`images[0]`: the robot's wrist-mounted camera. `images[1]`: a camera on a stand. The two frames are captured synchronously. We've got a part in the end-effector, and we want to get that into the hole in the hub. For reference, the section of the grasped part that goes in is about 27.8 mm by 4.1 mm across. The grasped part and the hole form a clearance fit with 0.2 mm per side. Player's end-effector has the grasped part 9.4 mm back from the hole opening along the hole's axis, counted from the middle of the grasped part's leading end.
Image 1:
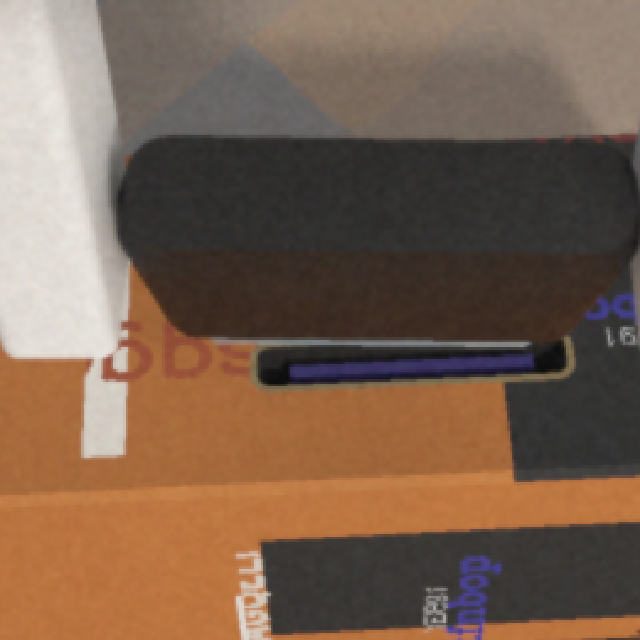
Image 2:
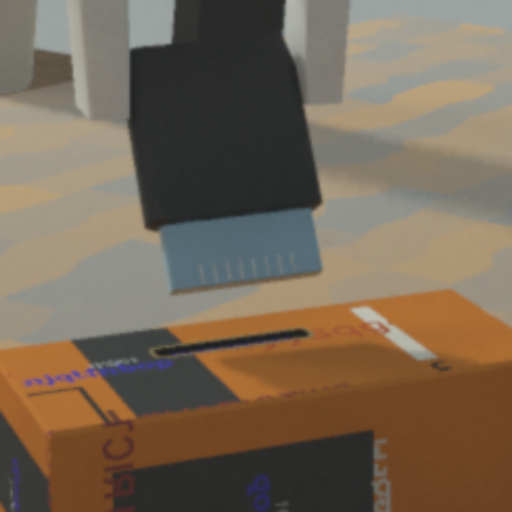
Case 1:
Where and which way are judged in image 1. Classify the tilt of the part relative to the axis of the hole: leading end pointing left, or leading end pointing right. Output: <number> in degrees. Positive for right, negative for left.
-2
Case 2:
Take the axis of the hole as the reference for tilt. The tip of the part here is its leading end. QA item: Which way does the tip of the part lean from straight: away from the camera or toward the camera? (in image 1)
The tip leans 31° away from the camera.
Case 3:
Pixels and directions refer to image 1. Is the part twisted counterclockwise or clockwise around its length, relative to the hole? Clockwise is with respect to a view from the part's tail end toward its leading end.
Clockwise
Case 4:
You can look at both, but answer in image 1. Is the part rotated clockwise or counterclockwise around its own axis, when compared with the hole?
Clockwise
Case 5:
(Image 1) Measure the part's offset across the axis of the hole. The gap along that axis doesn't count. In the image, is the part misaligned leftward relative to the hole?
Yes
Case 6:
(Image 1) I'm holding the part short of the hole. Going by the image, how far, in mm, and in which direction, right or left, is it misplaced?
4 mm, left
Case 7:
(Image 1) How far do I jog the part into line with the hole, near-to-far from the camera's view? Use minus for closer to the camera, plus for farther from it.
+3 mm
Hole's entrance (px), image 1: (412, 360)
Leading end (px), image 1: (370, 321)
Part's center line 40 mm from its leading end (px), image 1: (380, 213)
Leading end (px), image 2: (247, 283)
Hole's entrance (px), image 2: (232, 342)
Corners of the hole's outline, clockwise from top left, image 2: (150, 349), (302, 328), (312, 336), (158, 357)
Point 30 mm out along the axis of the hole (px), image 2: (231, 176)
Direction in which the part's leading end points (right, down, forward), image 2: [0.20, 0.93, -0.32]
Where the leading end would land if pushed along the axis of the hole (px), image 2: (247, 334)
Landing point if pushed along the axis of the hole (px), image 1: (371, 389)
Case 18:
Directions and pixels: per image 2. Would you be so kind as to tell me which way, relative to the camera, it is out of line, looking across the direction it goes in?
Away from the camera
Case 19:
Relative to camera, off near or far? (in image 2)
Far
